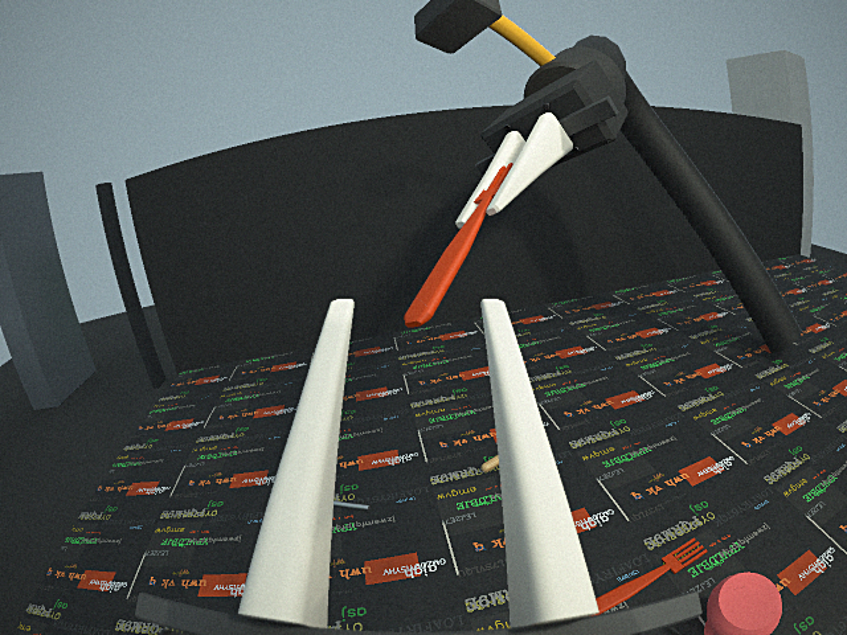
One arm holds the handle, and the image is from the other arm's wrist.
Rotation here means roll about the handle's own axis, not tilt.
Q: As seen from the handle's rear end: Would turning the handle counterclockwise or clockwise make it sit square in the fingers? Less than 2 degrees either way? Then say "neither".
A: clockwise
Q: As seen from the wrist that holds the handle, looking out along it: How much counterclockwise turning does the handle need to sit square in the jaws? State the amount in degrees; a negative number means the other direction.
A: -7
